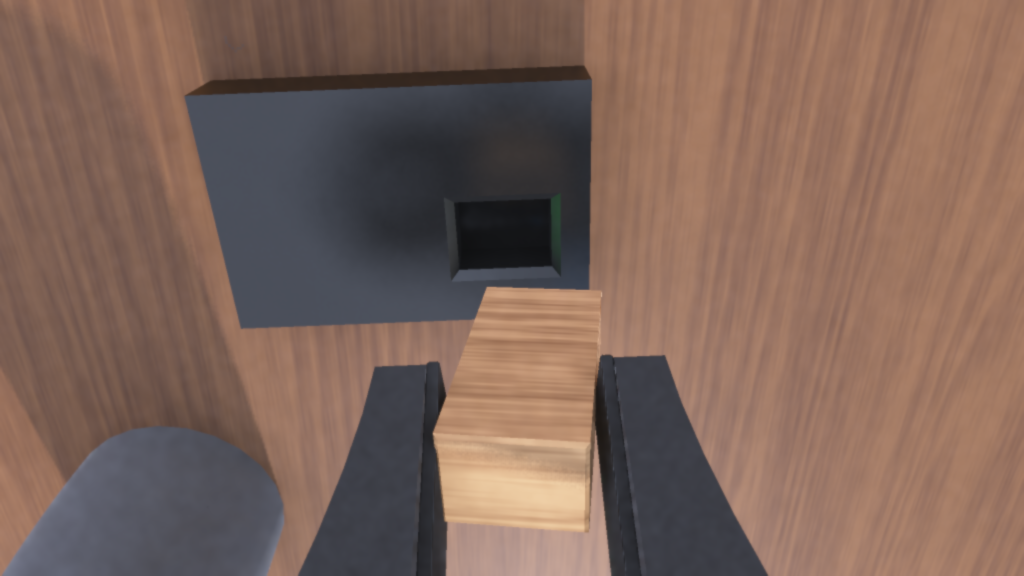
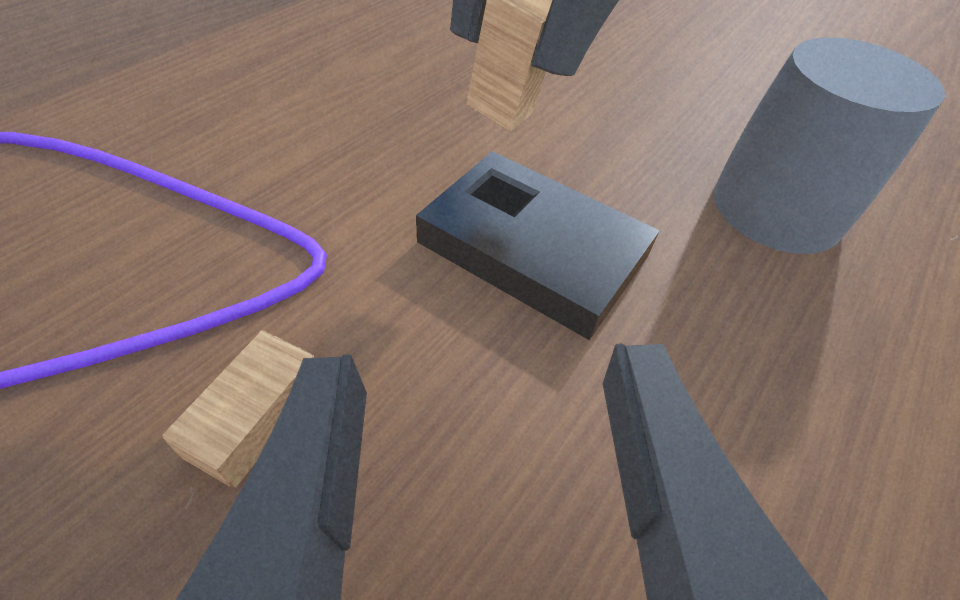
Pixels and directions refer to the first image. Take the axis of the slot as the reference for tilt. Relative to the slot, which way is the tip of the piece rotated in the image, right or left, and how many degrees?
Right, 9 degrees
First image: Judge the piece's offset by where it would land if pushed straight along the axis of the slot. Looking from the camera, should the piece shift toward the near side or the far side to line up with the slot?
Near side
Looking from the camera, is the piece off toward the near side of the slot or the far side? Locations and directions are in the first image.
Far side
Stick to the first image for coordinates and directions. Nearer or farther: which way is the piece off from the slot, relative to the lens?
Farther
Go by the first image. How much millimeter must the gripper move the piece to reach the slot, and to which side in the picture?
6 mm to the left
